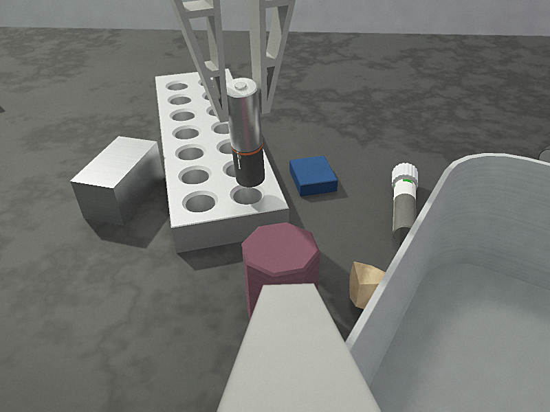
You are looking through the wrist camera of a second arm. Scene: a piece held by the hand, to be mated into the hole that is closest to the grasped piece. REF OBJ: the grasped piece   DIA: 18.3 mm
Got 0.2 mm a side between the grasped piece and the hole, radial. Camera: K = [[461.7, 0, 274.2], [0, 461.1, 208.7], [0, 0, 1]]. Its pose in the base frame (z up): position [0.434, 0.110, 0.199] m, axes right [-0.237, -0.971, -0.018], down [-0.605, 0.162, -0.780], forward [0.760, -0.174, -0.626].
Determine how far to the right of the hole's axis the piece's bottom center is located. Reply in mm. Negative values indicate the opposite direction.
2.6

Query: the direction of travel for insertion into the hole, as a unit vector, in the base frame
[0.00, 0.00, -1.00]

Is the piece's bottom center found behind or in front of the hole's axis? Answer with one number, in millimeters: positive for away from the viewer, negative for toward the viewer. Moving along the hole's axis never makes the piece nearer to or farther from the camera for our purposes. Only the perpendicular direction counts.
-0.6

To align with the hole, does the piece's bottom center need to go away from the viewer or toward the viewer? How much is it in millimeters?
Away, 0.6 mm

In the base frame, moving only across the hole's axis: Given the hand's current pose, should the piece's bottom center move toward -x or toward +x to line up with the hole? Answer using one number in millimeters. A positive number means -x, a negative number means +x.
-1.0

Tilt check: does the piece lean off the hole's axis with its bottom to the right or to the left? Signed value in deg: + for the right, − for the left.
2

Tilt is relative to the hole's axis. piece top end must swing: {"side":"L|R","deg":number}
{"side":"R","deg":2}

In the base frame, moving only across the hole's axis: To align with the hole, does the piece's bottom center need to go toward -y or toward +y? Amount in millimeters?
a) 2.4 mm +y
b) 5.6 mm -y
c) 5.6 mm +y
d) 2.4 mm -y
a

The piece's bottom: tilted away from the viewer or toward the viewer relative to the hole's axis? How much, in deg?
Away, 8 degrees

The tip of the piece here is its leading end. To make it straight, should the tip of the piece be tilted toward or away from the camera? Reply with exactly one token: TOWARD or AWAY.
TOWARD

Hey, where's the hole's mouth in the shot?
[247, 193]

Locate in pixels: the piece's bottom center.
[250, 177]

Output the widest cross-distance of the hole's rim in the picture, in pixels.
29 px

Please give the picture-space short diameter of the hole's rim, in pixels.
17 px

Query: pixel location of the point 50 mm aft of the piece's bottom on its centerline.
[243, 110]

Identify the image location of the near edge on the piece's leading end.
[251, 187]

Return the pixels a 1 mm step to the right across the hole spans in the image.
1.6

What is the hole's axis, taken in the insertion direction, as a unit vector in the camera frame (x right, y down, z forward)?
[0.02, 0.78, 0.63]

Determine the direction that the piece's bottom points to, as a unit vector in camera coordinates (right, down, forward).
[0.04, 0.68, 0.73]

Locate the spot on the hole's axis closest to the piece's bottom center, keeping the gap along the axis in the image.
[246, 177]

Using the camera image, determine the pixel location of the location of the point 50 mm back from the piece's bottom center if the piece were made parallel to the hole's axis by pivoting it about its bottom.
[245, 103]

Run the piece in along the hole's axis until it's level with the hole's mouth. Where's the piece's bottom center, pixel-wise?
[251, 193]

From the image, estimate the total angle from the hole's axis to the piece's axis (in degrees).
9 degrees
